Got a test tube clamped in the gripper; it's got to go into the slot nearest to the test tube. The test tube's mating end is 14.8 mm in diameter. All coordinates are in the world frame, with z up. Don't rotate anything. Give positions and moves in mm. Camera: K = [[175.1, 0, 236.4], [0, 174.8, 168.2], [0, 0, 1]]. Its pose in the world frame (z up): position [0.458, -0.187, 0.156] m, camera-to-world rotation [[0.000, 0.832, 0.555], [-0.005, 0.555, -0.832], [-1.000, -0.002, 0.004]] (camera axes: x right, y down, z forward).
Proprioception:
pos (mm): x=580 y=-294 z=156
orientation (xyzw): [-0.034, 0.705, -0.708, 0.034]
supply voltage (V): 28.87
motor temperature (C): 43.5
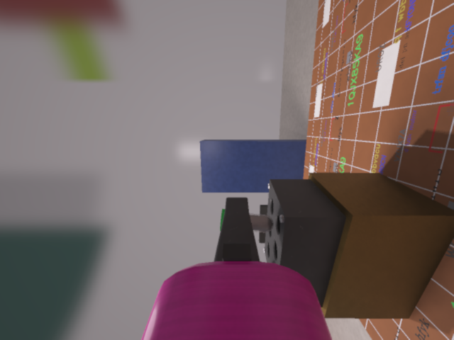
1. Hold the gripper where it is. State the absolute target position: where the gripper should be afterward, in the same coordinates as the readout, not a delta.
x=580 y=-294 z=156
